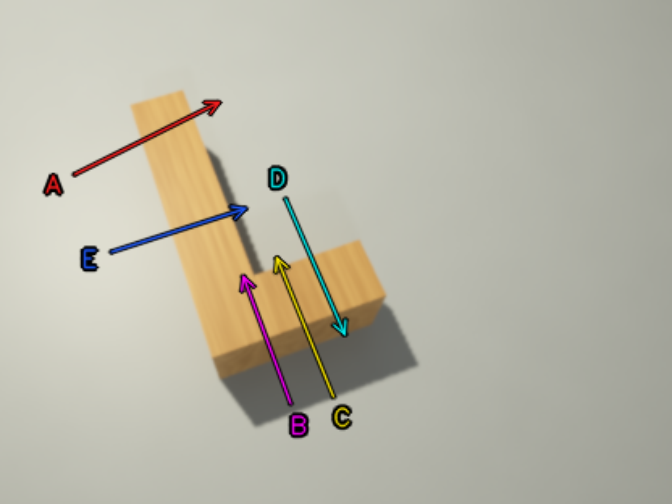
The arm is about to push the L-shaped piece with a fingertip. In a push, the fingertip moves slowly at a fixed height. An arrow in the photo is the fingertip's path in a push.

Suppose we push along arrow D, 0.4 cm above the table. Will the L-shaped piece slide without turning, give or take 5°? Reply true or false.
false

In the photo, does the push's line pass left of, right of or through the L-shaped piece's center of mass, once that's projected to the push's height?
Right of it

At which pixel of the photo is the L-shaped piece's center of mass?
(229, 246)

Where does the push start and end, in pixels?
From (285, 198) to (344, 334)
